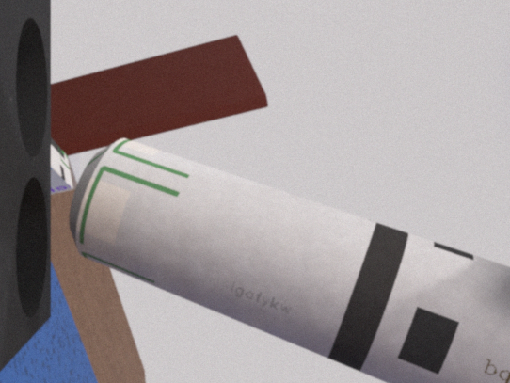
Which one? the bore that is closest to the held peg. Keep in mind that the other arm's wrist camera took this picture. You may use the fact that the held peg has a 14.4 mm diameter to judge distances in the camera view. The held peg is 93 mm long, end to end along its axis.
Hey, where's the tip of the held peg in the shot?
(91, 192)
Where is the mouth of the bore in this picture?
(33, 246)
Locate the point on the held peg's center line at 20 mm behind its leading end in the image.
(259, 255)
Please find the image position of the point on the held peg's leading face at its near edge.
(75, 187)
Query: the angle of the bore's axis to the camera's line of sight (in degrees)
77.1
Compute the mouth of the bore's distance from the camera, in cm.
8.6 cm
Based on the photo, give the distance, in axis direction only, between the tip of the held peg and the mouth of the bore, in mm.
6.9
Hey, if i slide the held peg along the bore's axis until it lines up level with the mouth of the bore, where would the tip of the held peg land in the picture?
(33, 192)
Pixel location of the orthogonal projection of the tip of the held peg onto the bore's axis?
(91, 247)
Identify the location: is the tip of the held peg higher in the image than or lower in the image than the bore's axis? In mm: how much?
6.4 mm higher
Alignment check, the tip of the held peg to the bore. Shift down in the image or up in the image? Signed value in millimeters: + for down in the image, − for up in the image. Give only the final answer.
+6.4
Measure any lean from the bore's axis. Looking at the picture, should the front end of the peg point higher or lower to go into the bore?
lower
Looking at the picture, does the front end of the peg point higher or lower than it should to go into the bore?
higher
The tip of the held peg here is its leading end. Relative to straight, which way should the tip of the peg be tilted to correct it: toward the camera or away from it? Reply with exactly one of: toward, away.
toward
